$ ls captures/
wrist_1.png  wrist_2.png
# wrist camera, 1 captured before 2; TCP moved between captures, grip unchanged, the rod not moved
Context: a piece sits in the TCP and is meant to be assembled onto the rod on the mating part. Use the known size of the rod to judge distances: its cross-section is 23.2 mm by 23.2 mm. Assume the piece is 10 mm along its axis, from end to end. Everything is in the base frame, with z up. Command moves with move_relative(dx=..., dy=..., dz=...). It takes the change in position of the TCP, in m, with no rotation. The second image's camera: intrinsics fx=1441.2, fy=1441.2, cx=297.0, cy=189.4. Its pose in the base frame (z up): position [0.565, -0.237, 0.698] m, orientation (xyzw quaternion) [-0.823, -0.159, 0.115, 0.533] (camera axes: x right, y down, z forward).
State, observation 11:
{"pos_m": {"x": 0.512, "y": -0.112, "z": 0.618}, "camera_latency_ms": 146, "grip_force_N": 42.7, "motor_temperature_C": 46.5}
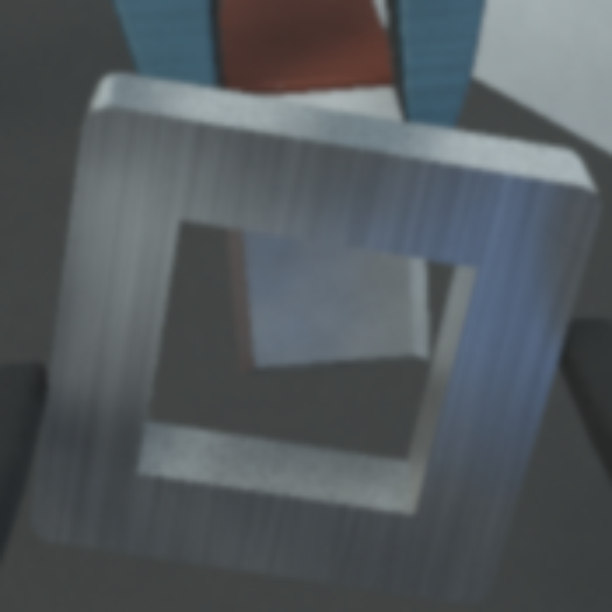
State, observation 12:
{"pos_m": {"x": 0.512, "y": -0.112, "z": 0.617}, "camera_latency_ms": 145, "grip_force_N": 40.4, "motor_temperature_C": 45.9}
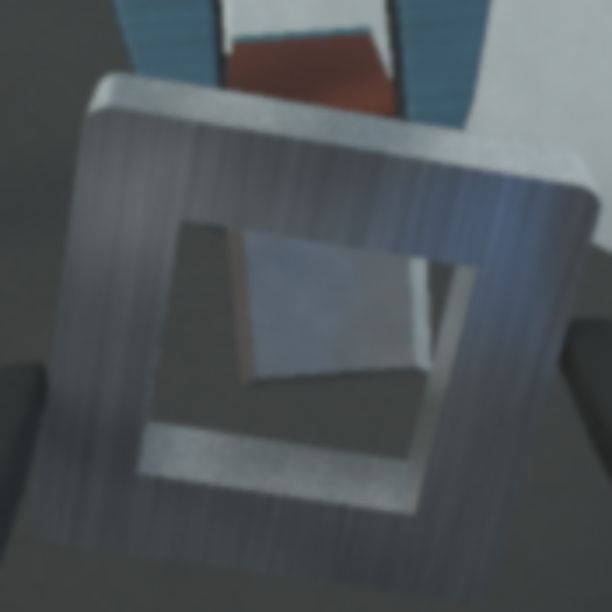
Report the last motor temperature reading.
45.9 C
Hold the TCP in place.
move_relative(dx=0.000, dy=0.000, dz=0.000)
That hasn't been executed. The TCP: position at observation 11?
{"x": 0.512, "y": -0.112, "z": 0.618}
